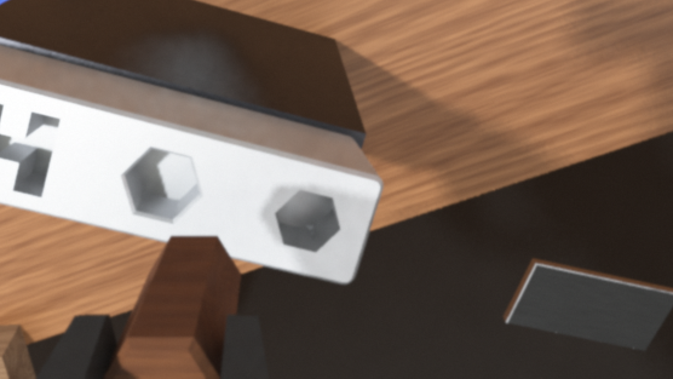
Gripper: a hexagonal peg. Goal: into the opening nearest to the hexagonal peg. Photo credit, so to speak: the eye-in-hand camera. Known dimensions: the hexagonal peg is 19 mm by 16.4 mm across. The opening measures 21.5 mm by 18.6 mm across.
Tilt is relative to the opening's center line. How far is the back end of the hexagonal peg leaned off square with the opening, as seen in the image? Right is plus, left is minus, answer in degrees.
-3°

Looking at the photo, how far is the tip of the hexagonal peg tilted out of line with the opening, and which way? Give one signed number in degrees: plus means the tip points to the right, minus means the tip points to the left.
3°

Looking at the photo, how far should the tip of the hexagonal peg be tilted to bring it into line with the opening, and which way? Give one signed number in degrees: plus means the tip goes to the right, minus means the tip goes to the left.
-3°

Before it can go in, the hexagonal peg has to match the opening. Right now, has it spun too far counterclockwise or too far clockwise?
counterclockwise

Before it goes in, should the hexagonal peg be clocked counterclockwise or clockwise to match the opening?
clockwise

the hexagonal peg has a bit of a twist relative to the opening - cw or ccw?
ccw

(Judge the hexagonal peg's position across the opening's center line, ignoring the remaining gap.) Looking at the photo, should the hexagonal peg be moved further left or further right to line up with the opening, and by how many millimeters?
Further left, 13.0 mm

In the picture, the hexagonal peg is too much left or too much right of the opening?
Too much right

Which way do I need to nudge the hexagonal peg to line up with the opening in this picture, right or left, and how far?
Left, 13.0 mm
